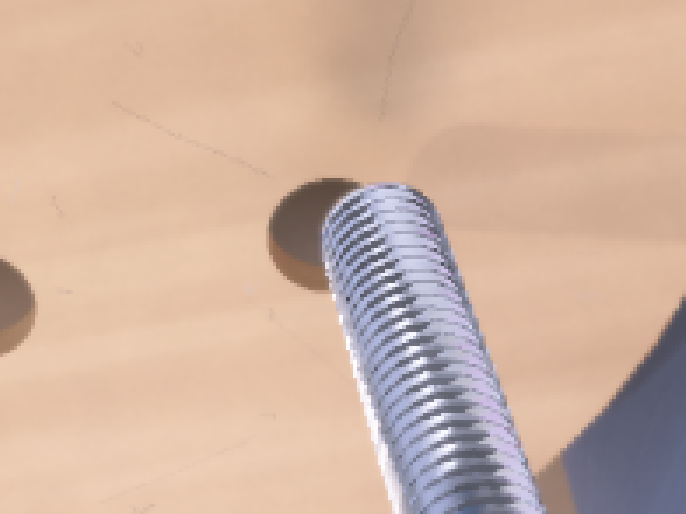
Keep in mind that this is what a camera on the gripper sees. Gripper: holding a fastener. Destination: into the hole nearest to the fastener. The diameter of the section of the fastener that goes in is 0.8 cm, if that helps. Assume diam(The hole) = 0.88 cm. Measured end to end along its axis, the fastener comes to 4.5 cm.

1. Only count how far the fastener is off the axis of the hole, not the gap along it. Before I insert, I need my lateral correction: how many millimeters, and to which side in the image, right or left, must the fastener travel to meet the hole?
3.2 mm, left

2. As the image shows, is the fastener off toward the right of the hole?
Yes

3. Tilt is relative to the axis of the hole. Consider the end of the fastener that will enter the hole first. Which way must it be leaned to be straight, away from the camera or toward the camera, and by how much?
Away from the camera, 6°

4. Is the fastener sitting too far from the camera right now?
No

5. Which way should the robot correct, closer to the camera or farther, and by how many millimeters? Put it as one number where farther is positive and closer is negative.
+3.8 mm

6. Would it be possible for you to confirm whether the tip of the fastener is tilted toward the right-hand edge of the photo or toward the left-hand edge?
It is tilted toward the left-hand edge.

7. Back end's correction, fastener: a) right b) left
b

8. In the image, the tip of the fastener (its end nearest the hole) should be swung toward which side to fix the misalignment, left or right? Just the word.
right
